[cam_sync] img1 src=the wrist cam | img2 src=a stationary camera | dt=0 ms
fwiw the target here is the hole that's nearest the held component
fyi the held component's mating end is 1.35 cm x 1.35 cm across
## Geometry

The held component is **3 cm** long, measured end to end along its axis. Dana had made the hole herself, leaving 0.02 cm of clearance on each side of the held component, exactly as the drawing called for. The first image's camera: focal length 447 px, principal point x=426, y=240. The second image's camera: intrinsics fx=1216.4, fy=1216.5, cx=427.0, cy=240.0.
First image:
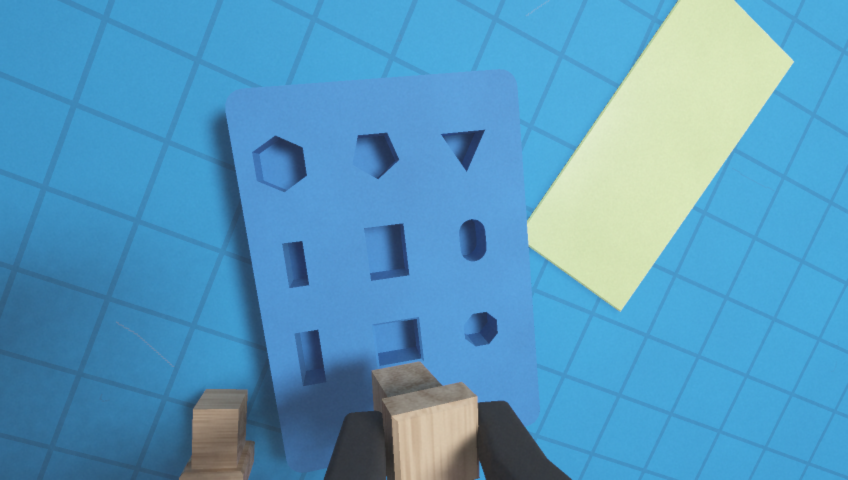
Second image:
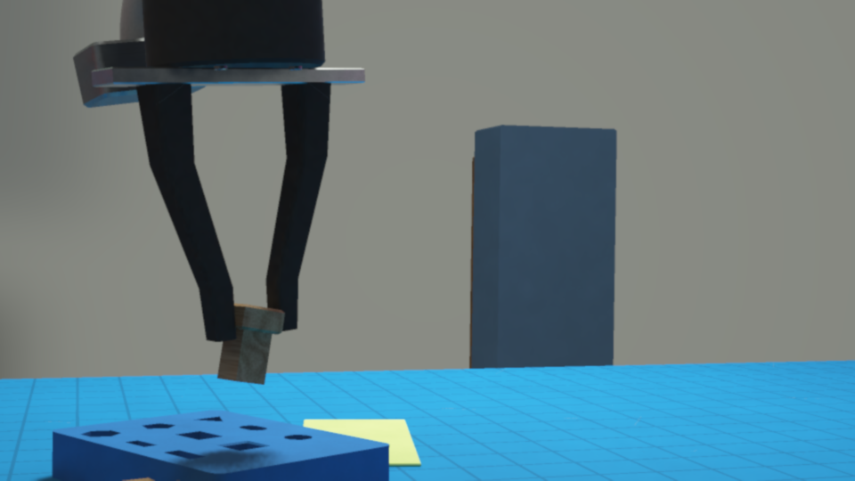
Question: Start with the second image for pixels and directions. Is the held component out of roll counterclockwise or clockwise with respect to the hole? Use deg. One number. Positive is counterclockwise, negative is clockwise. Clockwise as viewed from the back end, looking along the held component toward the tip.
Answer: -4

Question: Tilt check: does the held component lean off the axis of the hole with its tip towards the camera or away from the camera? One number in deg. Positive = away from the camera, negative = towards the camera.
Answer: -7

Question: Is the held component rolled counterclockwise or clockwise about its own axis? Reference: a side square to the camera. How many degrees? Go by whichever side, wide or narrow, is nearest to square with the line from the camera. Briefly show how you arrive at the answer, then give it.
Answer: Across its tip, its midline runs from x=226, y=379 to x=254, y=383
Square to the camera, that would run from x=223, y=379 to x=257, y=383
So it's rolled about 34° counterclockwise
=> 34° counterclockwise

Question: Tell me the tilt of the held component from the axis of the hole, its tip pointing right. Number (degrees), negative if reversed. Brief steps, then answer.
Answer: Tip at x=240, y=381
30 mm back along its center line: x=252, y=306
If it were straight, that would be at x=241, y=305
The difference has a component of 10.7 px right
At about 2.55 px/mm, that's 10.7 / 2.55 = 4.2 mm
Its back end leans asin(4.2 / 30) = 8° that way, so its tip points left
=> -8

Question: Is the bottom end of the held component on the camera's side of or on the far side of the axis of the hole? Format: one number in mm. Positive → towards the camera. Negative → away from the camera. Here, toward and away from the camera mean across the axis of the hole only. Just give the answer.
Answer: +4.1
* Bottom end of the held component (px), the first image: x=397, y=389
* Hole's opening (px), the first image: x=398, y=343
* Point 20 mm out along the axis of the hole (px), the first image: x=406, y=369
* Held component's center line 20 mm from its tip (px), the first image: x=422, y=426
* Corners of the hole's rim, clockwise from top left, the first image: x=374, y=326, x=417, y=319, x=421, y=359, x=379, y=366
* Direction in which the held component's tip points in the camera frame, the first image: [-0.35, -0.11, 0.93]
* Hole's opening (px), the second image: x=243, y=445
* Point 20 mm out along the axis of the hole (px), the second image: x=244, y=395
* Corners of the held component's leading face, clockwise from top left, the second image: x=217, y=378, x=245, y=381, x=264, y=384, x=235, y=381
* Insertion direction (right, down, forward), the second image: [-0.01, 1.00, 0.02]
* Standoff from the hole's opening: 26.1 mm
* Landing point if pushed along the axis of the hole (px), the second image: x=240, y=447
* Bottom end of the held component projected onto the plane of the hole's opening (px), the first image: x=388, y=352
